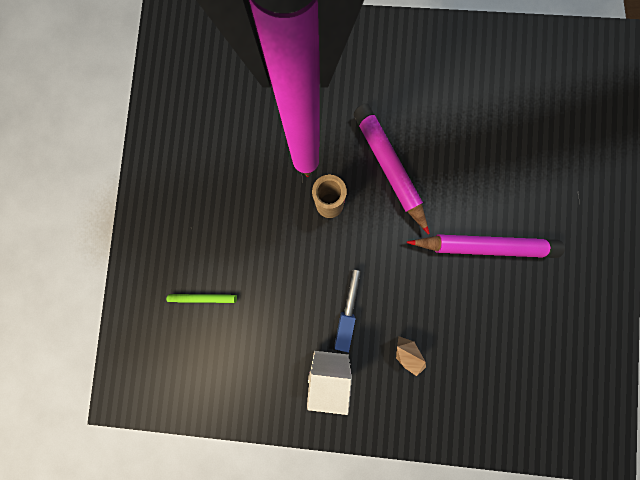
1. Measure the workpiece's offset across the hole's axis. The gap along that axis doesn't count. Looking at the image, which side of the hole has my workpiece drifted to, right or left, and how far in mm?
Left, 12.9 mm

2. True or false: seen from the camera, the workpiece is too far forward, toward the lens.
False

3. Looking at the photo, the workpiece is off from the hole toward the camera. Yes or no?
No

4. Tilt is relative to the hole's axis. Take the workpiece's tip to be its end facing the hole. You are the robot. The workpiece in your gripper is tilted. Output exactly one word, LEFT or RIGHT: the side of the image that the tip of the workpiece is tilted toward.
LEFT
